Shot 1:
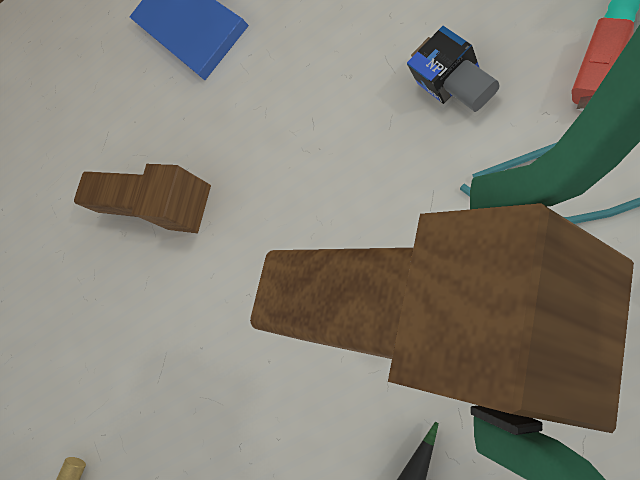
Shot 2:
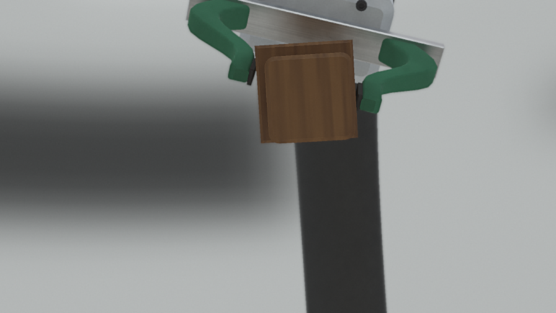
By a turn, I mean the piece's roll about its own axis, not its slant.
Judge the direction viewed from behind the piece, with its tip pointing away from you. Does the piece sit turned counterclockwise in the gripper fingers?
no
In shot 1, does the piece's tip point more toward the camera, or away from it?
away
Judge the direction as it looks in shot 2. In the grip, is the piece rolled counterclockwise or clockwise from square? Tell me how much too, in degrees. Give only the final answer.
counterclockwise, 17°
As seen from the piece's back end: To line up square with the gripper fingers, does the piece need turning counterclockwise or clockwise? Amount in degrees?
counterclockwise, 17°
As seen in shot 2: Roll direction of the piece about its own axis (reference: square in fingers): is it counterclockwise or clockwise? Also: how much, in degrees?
counterclockwise, 17°
